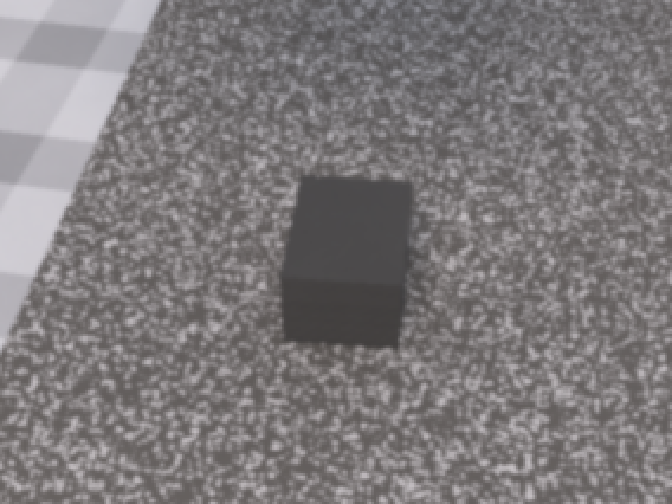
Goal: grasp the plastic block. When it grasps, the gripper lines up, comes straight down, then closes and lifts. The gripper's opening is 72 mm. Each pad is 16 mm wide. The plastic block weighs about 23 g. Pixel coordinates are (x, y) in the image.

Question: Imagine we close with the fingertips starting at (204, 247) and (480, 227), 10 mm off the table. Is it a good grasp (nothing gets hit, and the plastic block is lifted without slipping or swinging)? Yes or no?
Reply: Yes
